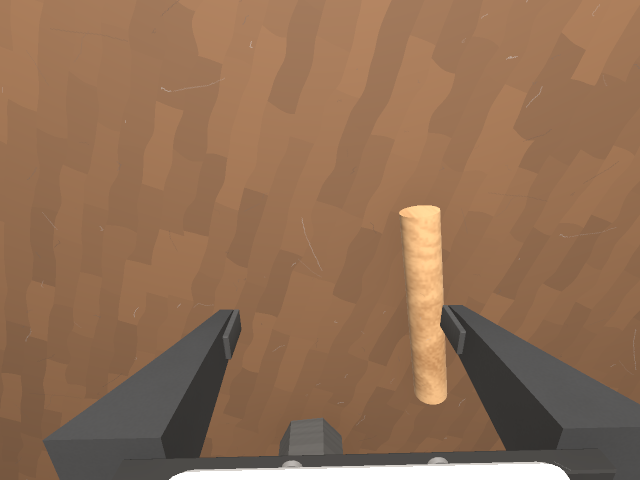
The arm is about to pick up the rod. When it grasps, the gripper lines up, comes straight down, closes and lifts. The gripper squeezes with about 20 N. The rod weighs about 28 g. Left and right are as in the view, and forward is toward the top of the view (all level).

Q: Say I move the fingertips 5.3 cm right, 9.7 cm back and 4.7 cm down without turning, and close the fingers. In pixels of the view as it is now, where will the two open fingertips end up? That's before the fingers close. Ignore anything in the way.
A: (342, 397) and (473, 394)

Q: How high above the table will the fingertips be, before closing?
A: 0.7 cm

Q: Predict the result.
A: A finger catches its edge, and pushes it aside.

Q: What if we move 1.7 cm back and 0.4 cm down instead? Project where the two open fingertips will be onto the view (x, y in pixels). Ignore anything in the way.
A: (245, 342) and (433, 339)

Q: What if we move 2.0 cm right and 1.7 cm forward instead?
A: (283, 287) and (491, 282)

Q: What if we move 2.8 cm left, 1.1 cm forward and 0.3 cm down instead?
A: (179, 295) and (381, 291)

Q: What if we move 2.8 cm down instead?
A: (251, 289) and (422, 286)

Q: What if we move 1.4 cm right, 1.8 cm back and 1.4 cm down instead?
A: (276, 332) and (452, 328)

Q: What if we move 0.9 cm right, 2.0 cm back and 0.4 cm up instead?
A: (262, 359) and (457, 355)
